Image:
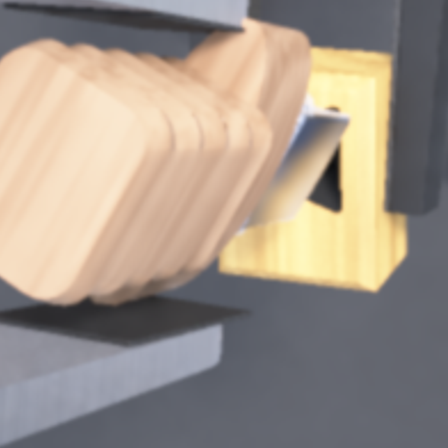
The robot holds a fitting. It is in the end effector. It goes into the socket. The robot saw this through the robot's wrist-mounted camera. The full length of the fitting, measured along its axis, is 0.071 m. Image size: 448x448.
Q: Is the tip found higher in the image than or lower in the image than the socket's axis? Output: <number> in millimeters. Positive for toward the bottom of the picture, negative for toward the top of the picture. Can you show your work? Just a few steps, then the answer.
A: Tip at (304, 156), socket at (319, 159)
Gap along the axis ≈ 15.5 mm
Pushed straight in, it lands at (339, 129)
Its miss has a component of 30.7 px toward the top of the picture
Scale that way ≈ 5.61 px/mm
Offset = 30.7 / 5.61 = 5.5 mm
Answer: -5.5
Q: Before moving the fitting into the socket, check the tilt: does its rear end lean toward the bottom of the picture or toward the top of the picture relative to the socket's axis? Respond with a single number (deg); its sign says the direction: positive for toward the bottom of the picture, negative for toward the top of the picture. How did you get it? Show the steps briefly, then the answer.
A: Tip at (304, 156)
50 mm back along its center line: (146, 166)
If it were straight, that would be at (137, 284)
The difference has a component of 113.4 px toward the top of the picture
At about 8.21 px/mm, that's 113.4 / 8.21 = 13.8 mm
Its rear end leans asin(13.8 / 50) = 16° that way, so its tip points toward the bottom of the picture
Answer: -16
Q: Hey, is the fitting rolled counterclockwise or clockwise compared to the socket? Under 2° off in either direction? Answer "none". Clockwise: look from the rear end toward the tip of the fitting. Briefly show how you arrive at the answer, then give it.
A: Across its tip, its midline runs from (277, 204) to (332, 108)
Matched to the socket, that would run from (300, 212) to (309, 101)
So it's rolled about 26° clockwise
Answer: Clockwise
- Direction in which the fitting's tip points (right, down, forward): [0.19, -0.02, 0.98]
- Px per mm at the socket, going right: 5.5
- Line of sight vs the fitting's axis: 21°
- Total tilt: 16°
